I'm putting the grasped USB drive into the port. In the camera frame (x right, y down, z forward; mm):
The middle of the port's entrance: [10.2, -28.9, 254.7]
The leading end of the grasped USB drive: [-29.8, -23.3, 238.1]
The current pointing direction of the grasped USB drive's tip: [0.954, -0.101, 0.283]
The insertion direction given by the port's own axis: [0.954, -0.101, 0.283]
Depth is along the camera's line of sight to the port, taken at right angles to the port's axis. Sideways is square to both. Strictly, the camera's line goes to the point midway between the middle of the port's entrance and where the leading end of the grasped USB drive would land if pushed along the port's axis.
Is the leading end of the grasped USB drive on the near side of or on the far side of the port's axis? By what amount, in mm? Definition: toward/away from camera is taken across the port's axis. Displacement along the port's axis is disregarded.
4.6 mm to the near side

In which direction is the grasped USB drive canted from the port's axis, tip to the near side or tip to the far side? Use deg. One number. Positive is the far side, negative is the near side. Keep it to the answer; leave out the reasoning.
0

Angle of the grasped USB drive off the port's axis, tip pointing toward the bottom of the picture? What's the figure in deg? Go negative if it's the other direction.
0

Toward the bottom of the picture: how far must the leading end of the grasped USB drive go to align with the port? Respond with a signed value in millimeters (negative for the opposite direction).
-0.9
